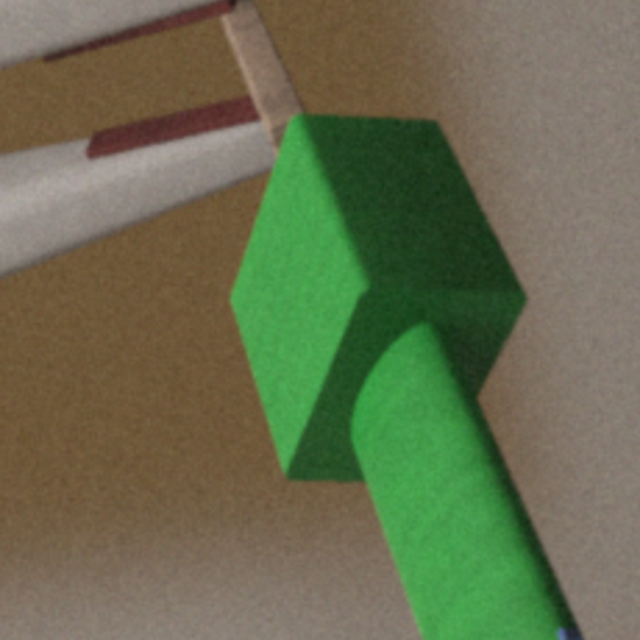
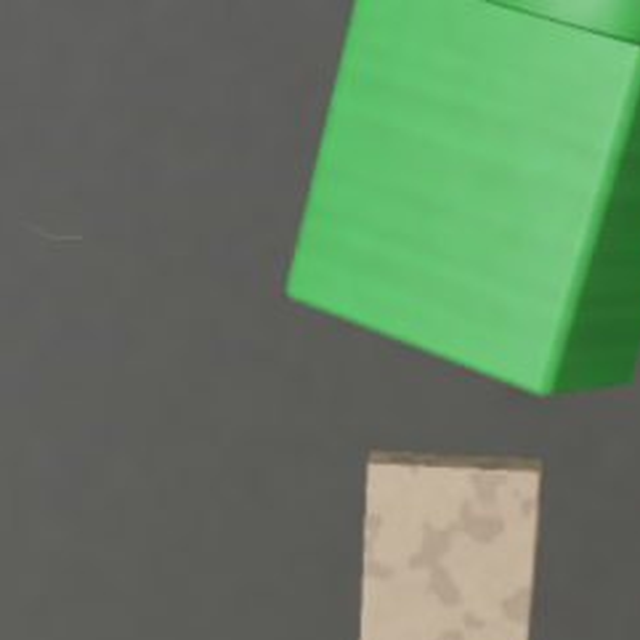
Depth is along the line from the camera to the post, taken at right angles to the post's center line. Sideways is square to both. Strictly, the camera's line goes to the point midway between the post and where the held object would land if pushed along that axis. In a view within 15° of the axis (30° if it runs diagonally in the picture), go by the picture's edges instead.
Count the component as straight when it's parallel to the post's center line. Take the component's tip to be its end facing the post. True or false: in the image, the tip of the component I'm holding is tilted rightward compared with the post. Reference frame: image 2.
False
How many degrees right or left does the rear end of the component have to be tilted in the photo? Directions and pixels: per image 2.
12° left.
